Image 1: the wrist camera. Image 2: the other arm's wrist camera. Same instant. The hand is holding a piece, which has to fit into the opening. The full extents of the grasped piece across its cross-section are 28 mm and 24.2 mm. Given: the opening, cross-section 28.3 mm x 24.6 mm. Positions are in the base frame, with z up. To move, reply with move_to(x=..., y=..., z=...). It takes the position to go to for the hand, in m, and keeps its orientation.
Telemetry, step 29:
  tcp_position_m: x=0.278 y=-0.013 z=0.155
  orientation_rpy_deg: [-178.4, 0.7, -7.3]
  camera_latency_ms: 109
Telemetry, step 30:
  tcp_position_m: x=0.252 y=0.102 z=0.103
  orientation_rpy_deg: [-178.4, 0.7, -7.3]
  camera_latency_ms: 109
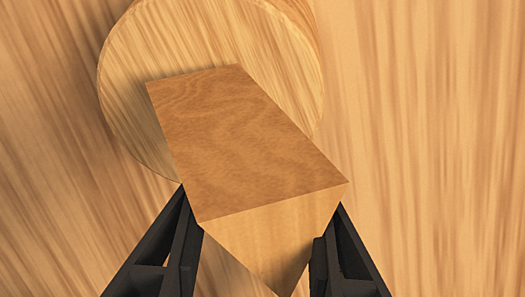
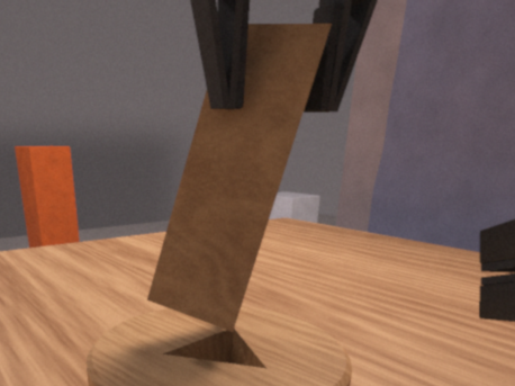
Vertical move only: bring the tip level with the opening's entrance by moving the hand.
move_to(x=0.252, y=0.102, z=0.096)
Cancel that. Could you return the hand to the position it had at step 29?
move_to(x=0.278, y=-0.013, z=0.155)
